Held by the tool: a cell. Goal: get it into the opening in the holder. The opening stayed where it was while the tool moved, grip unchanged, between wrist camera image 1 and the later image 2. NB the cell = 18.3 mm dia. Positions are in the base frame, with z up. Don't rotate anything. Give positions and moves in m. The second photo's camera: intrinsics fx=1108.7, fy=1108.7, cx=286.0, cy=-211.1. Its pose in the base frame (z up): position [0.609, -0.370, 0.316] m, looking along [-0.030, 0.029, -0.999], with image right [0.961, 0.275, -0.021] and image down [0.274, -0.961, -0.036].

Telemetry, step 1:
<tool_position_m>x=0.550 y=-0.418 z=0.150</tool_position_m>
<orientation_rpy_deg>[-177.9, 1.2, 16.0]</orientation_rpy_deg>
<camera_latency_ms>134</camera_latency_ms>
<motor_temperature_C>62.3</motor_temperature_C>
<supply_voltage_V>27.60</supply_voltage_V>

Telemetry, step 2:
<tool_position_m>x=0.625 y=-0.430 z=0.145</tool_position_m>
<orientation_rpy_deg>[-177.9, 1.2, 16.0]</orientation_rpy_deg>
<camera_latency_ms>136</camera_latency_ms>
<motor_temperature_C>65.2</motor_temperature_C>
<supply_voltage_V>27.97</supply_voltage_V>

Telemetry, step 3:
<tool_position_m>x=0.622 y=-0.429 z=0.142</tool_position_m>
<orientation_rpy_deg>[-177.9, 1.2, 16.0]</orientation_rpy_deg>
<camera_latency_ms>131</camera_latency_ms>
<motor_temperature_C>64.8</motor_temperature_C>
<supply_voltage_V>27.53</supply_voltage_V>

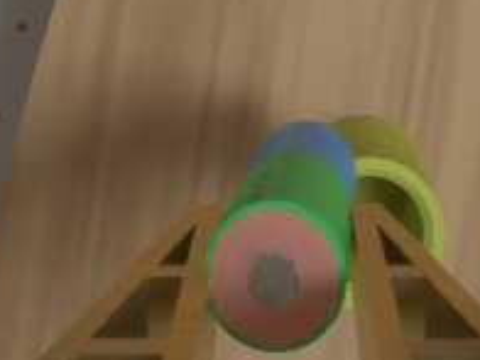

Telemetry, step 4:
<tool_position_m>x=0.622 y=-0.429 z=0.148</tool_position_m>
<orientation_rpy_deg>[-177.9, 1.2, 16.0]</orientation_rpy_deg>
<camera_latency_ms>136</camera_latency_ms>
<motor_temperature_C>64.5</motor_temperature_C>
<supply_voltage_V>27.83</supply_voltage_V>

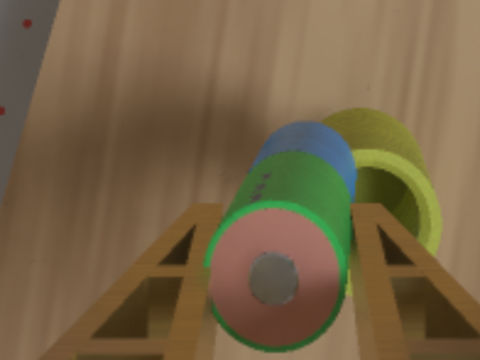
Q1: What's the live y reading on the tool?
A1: -0.429
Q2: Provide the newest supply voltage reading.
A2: 27.83 V
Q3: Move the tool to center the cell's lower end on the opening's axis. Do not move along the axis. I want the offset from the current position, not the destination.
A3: x=0.015 y=-0.008 z=0.000
